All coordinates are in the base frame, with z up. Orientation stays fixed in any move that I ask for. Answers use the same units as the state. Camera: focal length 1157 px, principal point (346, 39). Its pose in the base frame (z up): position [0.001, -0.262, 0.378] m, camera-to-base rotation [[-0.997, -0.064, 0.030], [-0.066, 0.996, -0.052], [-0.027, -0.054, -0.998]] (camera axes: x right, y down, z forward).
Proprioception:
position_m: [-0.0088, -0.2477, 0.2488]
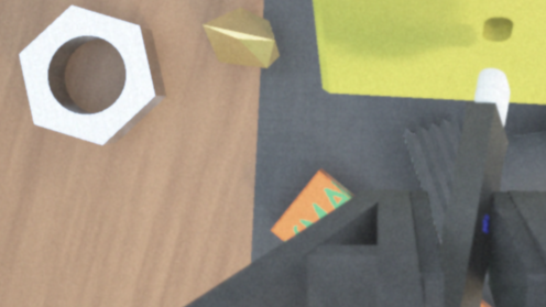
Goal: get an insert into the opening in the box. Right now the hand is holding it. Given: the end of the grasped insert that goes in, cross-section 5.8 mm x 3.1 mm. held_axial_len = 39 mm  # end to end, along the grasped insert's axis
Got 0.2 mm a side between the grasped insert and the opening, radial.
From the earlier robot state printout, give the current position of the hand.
[-0.0088, -0.2477, 0.2488]
